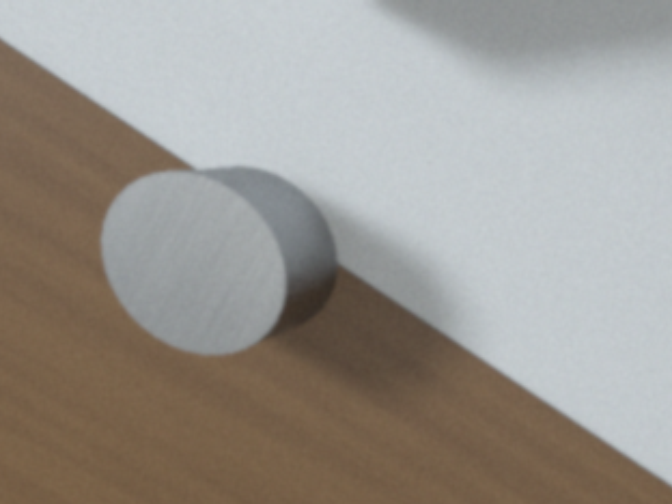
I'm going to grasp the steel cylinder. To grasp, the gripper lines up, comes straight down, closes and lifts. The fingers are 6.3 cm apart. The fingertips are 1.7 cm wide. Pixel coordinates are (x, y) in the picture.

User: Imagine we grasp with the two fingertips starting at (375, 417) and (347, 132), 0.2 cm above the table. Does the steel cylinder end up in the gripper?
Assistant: No
